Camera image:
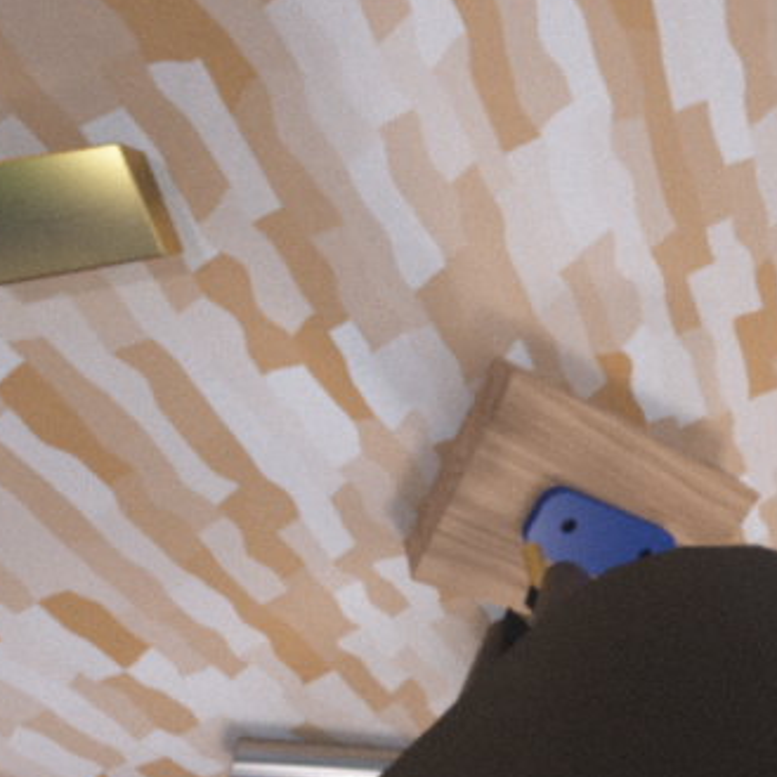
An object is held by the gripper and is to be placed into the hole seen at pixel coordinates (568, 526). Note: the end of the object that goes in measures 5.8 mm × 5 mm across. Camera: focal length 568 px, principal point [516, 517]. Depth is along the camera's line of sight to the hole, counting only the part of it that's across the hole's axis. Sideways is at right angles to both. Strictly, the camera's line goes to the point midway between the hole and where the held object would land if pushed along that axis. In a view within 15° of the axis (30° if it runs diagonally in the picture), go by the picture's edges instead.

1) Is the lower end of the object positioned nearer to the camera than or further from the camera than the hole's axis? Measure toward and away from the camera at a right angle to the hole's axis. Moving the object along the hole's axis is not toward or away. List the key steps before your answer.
Tip at [531, 548], hole at [568, 526]
Gap along the axis ≈ 20.3 mm
Pushed straight in, it lands at [513, 516]
Its miss has a component of 38.5 px nearer to the camera
Scale that way ≈ 2.58 px/mm
Offset = 38.5 / 2.58 = 14.9 mm
=> nearer
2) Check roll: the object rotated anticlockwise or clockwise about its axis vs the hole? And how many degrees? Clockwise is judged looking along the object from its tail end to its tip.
Unclear from this view: probably between 48 degrees clockwise and 10 degrees clockwise. A closer look or another angle would help.
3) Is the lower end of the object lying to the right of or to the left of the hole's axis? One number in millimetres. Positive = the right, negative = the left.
-13.3
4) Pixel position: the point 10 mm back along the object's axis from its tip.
[537, 572]
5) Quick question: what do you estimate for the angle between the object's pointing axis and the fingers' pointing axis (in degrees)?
33 degrees
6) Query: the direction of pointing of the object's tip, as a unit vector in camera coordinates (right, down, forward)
[-0.14, -0.64, 0.75]
